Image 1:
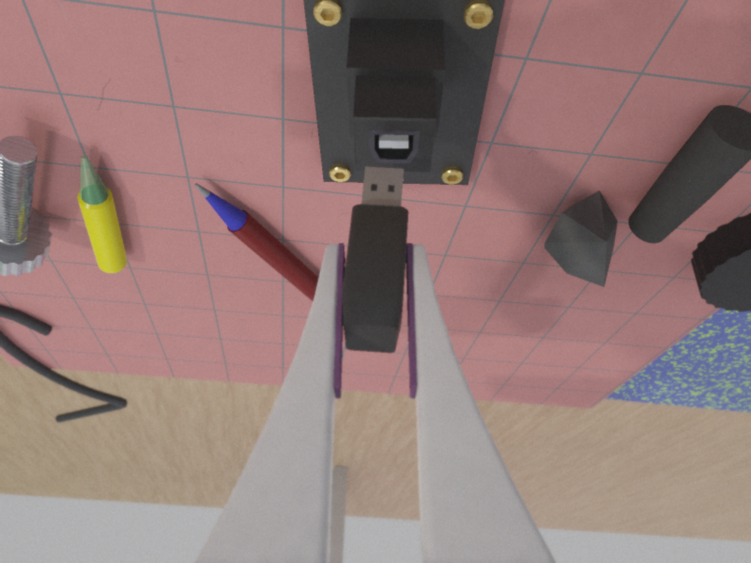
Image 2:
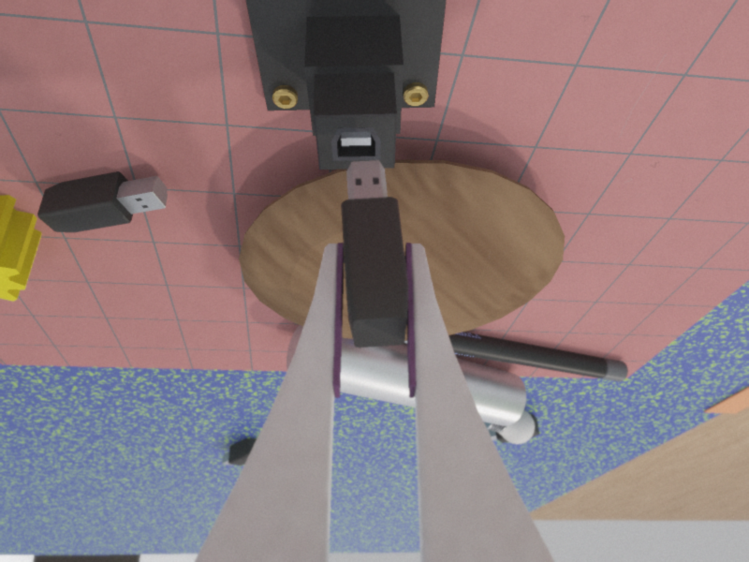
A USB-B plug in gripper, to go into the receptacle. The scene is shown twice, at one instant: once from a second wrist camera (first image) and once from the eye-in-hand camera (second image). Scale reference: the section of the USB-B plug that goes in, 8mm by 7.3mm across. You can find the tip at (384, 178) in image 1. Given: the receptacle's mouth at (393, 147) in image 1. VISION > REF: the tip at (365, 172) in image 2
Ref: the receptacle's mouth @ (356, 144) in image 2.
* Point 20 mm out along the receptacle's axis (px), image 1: (392, 220)
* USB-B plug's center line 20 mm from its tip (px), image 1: (377, 256)
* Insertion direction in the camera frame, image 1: [0.03, -0.86, 0.51]
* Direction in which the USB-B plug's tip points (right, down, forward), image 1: [0.07, -0.86, 0.51]
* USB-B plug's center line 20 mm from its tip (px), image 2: (372, 250)
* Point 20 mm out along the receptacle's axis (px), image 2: (357, 217)
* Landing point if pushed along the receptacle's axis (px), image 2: (364, 142)
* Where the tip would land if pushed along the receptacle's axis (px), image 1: (385, 148)
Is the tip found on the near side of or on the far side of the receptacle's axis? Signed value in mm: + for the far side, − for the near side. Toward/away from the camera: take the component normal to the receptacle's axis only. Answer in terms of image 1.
1
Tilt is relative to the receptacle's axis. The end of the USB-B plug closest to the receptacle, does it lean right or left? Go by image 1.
It leans right.
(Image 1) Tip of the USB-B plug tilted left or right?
Right
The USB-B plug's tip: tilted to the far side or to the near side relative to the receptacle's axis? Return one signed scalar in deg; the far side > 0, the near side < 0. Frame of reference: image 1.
0
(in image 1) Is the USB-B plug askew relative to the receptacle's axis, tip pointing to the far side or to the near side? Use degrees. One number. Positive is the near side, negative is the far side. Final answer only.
0
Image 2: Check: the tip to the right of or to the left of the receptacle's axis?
Right
